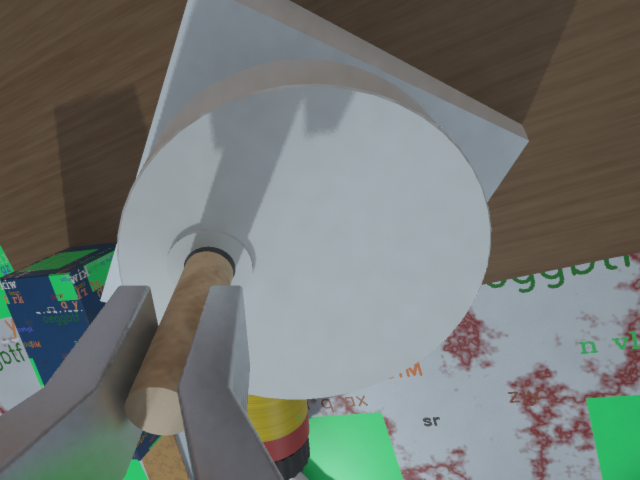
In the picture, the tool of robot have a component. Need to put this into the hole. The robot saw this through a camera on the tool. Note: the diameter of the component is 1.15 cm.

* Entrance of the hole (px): (209,268)
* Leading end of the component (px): (209,272)
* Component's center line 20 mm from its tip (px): (190,325)
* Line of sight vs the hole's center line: 34.5 degrees
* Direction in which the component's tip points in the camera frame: [0.00, -0.50, 0.86]
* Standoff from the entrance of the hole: 1.8 mm
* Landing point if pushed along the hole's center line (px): (209,267)
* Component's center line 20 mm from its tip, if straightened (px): (199,326)
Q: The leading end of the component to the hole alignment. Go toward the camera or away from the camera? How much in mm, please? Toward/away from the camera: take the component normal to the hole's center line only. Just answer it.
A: 0.1 mm away
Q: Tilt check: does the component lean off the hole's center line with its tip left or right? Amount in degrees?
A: 5.6 degrees right
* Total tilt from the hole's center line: 5.6 degrees
